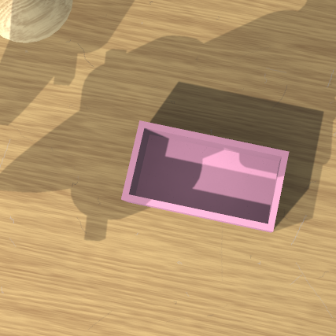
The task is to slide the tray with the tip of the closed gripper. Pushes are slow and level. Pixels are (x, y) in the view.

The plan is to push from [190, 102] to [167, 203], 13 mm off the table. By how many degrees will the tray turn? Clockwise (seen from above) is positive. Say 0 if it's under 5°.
-52
